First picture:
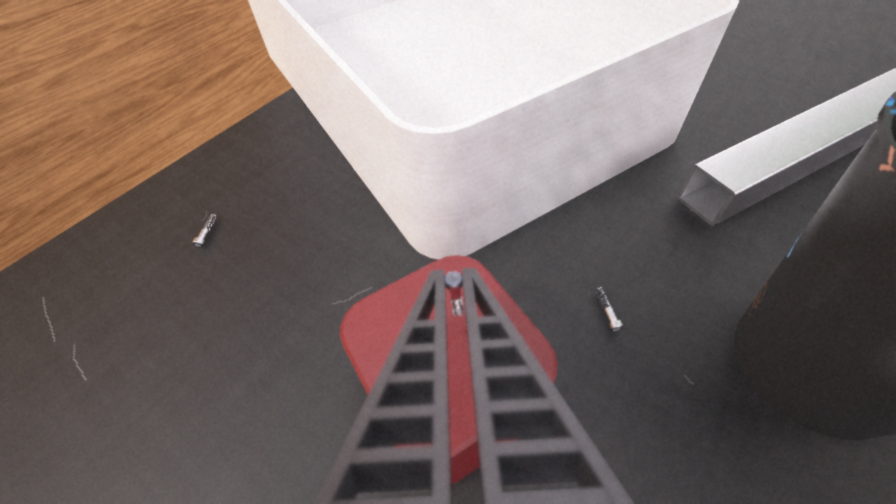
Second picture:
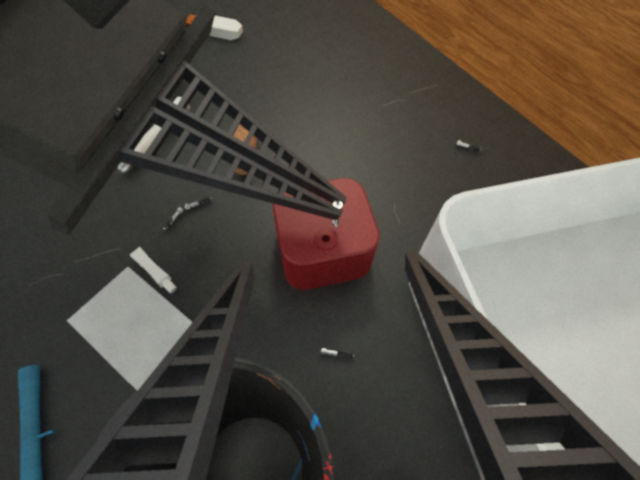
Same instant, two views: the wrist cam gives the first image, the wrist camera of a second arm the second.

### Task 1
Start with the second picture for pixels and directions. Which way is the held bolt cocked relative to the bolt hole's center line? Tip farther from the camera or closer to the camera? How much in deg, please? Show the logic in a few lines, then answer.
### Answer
If it were straight, the held bolt would be seen about 31° from end-on
It's seen about 34° from end-on
Its upper end leans 34 - 31 = 3° farther from the camera, so its tip points closer to the camera
Answer: 3° closer

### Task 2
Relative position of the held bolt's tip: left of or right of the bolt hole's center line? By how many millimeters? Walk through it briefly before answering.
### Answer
Tip at (335,224), bolt hole at (325,237)
Gap along the axis ≈ 2.4 mm
Pushed straight in, it lands at (335,226)
Its miss has a component of 8.6 px right
Scale that way ≈ 1.95 px/mm
Offset = 8.6 / 1.95 = 4.4 mm
Answer: 4.4 mm right

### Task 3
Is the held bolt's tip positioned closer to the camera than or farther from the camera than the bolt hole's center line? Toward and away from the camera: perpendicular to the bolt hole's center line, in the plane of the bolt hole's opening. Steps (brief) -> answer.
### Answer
The second picture: tip at (335,224), bolt hole at (325,237)
The first picture: tip at (458,311), bolt hole at (487,323)
Let g be the gap along the axis, d the offset away from the second picture's camera, and s the offset to the right in the second picture
s ≈ 4.4 mm
In the second picture it looks 7.2 mm out along the axis: 0.49 g + 0.87 d - 0.02 s = 7.2
In the first picture it looks 2.6 mm out along the axis: 0.47 g - 0.31 d + 0.83 s = 2.6
Solving: g = 2.4 mm, d = 7.0 mm
Answer: Farther

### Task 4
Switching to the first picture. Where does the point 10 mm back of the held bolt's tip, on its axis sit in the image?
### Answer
(455,292)

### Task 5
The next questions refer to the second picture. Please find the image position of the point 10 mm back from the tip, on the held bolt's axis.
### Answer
(336,212)

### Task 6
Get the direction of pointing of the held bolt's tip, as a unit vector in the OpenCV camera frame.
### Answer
[-0.03, 0.53, 0.85]

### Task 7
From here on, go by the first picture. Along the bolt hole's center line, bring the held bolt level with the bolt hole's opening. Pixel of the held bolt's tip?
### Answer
(458,316)
